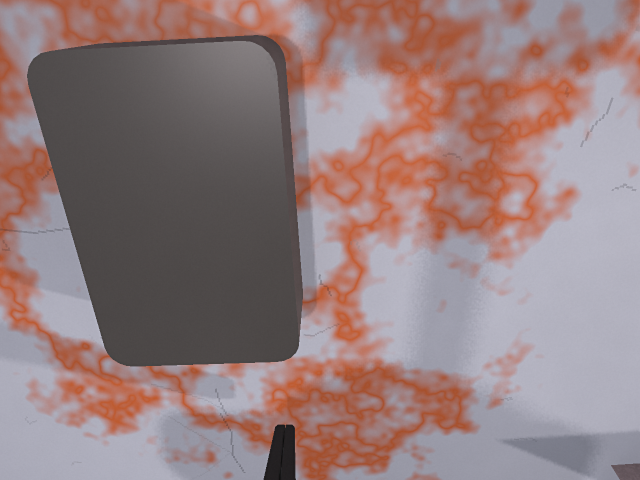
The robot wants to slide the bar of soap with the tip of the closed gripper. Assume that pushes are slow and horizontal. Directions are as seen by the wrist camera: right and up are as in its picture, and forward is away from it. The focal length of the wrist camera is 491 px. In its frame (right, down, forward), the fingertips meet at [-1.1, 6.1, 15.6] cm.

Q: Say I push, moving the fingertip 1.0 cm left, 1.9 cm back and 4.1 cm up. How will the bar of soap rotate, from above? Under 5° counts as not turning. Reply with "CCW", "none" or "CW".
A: none
